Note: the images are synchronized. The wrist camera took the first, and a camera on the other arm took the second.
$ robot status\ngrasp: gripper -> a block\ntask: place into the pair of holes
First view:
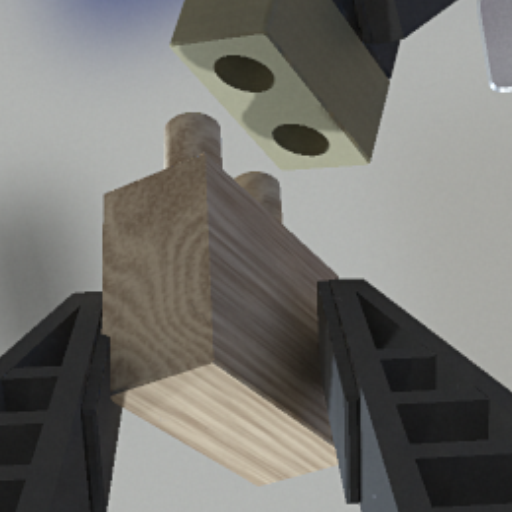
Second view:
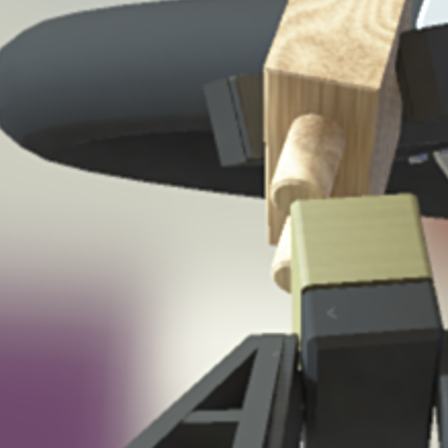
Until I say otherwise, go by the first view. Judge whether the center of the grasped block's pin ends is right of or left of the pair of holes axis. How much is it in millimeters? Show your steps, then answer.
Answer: Tip at (224, 156), pair of holes at (273, 108)
Gap along the axis ≈ 7.4 mm
Pushed straight in, it lands at (236, 114)
Its miss has a component of 33.6 px left
Scale that way ≈ 6.8 px/mm
Offset = 33.6 / 6.8 = 4.9 mm
=> 4.9 mm left

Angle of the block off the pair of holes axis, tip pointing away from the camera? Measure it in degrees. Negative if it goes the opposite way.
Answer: 10

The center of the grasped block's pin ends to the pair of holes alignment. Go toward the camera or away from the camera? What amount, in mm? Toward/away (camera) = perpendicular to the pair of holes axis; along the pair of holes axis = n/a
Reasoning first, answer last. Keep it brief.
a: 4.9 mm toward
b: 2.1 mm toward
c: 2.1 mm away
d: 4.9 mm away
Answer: The first view: tip at (224, 156), pair of holes at (273, 108)
The second view: tip at (296, 242), pair of holes at (350, 281)
Let g be the gap along the axis, d the offset away from the first view's camera, and s the offset to the right in the first view
s ≈ -4.9 mm
In the first view it looks 8.8 mm out along the axis: 0.86 g + 0.51 d + 0.01 s = 8.8
In the second view it looks -6.7 mm across the axis (right is positive): -0.52 d + 0.85 s = -6.7
Solving: g = 7.4 mm, d = 4.9 mm
=> a

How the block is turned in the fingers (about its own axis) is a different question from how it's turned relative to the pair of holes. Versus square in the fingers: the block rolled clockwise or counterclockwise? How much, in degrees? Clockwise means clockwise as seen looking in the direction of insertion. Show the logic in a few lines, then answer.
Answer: Across its tip, its midline runs from (201, 165) to (246, 147)
Square in the fingers, that would run from (197, 158) to (250, 155)
So it's rolled about 30° counterclockwise
=> 30° counterclockwise

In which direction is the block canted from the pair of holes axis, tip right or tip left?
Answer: Left

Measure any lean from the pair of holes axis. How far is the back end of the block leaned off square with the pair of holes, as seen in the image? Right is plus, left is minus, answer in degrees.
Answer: 16°

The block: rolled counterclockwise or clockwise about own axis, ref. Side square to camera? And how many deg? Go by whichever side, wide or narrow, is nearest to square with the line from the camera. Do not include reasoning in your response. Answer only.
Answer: 30° counterclockwise
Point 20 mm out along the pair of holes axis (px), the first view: (239, 228)
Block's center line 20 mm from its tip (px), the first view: (229, 273)
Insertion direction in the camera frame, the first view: [0.25, -0.89, 0.38]
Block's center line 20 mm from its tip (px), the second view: (327, 144)
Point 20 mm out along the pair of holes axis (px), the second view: (334, 180)
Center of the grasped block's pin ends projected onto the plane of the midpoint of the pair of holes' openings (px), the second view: (301, 282)
